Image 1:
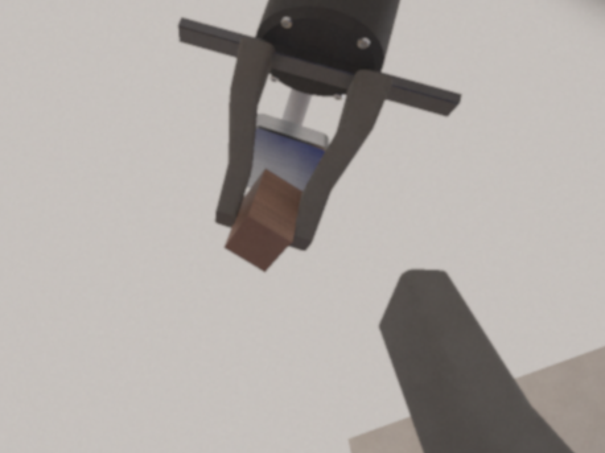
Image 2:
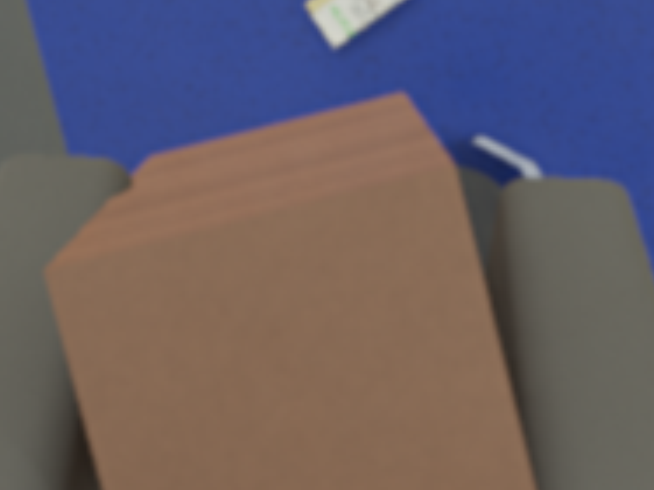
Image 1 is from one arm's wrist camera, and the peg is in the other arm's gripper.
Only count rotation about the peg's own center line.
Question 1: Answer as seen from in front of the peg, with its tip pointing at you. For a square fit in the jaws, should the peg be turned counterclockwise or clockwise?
counterclockwise
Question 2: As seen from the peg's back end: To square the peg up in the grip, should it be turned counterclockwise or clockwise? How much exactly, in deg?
17° clockwise
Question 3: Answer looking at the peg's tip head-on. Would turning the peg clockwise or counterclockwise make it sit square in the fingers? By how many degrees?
17° counterclockwise
